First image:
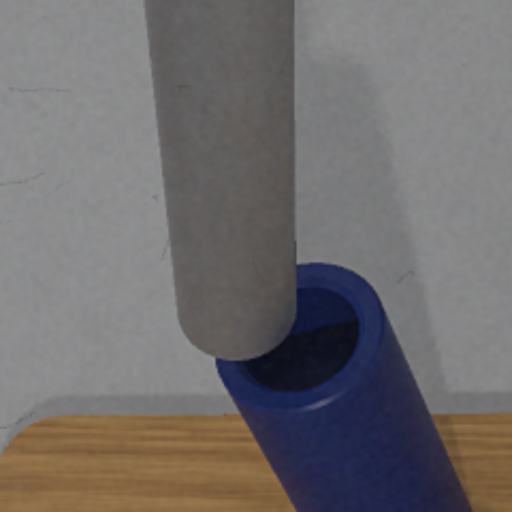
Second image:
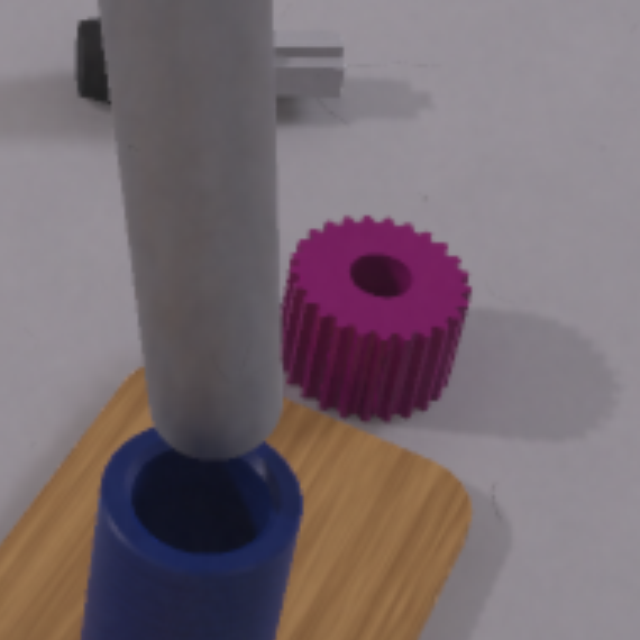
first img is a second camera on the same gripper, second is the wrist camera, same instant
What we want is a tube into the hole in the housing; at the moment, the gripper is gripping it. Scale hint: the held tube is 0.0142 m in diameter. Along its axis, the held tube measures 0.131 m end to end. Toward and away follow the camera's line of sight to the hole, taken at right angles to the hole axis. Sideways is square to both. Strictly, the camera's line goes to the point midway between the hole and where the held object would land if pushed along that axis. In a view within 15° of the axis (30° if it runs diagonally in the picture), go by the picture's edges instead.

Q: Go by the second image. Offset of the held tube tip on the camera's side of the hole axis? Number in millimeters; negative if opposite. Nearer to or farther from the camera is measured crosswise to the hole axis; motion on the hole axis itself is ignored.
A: -5
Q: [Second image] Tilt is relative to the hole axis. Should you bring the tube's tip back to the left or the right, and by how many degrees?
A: The left, 7°
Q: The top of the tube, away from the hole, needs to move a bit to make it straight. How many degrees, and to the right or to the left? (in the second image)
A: 7° to the right
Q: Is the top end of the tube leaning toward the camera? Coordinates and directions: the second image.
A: Yes
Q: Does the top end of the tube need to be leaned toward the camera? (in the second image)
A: No
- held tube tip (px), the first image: (236, 307)
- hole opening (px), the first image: (298, 333)
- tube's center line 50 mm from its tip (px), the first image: (221, 38)
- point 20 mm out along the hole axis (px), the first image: (248, 235)
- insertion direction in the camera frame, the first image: [0.28, 0.69, 0.67]
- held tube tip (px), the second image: (216, 400)
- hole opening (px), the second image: (202, 492)
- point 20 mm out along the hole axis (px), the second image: (226, 356)
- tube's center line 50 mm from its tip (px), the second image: (193, 103)
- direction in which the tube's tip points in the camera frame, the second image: [0.00, 0.65, 0.76]
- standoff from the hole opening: 9 mm
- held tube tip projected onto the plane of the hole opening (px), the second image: (206, 456)
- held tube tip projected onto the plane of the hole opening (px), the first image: (258, 347)
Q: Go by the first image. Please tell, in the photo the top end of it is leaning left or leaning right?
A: right
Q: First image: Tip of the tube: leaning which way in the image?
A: Left
